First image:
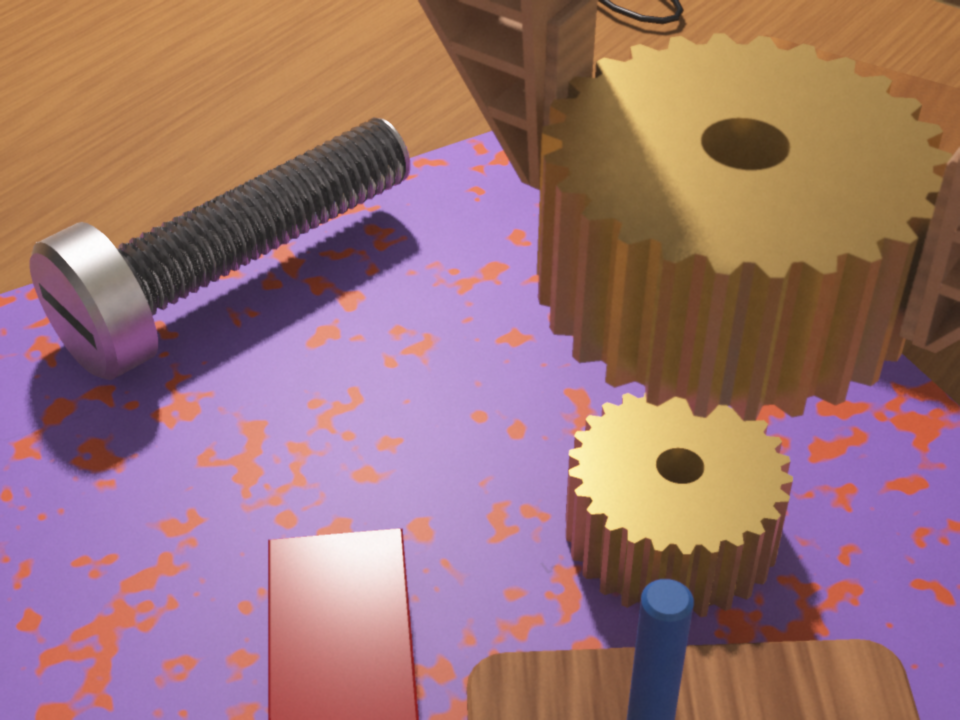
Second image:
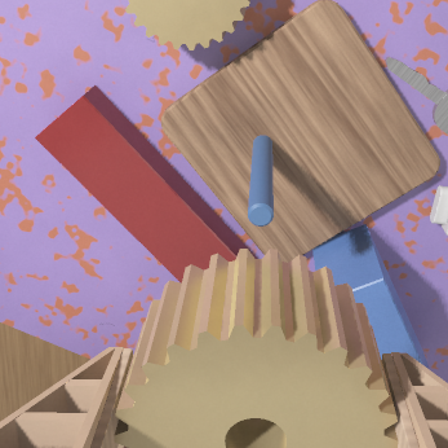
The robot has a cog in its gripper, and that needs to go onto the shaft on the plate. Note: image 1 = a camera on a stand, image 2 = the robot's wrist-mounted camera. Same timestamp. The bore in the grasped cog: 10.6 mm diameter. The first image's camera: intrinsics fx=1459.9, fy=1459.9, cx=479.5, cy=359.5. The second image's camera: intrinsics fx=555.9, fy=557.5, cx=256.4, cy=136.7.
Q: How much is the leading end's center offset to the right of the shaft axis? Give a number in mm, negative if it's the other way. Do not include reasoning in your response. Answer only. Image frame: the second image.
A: 0
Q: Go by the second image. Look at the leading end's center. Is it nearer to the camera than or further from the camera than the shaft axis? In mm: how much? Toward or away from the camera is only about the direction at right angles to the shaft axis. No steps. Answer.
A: 3 mm nearer
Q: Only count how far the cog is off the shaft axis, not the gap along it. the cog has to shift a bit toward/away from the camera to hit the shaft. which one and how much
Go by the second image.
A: away, 3 mm
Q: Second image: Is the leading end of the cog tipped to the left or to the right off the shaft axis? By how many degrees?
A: 0°
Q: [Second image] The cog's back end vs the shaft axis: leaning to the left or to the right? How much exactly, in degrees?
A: 0°
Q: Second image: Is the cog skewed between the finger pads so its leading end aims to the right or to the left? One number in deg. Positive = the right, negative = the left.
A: 0
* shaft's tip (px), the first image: [667, 597]
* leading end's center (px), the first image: [722, 285]
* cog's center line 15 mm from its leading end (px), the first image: [737, 193]
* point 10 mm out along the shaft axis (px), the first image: [673, 557]
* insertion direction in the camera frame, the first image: [0.00, 0.72, 0.70]
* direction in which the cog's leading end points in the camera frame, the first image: [0.00, 0.71, 0.70]
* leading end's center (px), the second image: [257, 349]
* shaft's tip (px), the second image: [260, 216]
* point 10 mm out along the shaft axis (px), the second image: [260, 232]
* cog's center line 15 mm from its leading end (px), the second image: [256, 406]
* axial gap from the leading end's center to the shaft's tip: 64 mm
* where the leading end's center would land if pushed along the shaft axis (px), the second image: [261, 207]
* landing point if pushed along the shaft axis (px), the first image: [678, 584]
